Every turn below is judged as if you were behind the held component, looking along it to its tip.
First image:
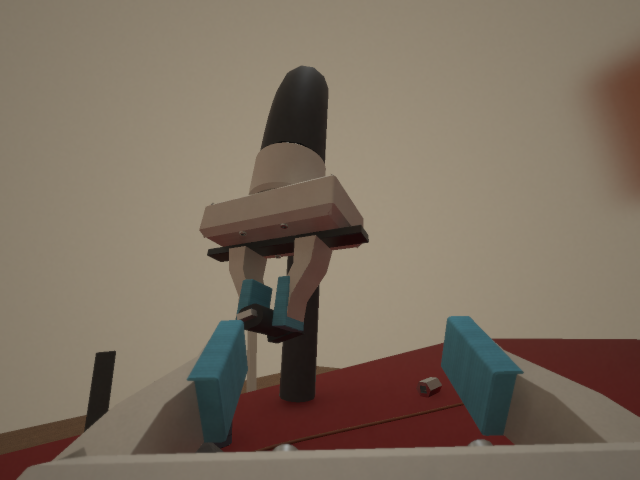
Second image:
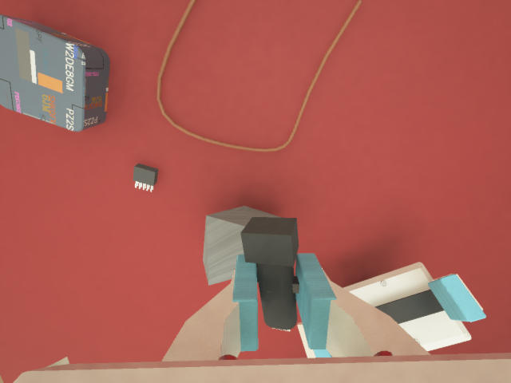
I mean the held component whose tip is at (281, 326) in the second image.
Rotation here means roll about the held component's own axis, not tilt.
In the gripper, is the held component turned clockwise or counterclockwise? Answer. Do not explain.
clockwise
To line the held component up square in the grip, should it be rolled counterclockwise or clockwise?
counterclockwise
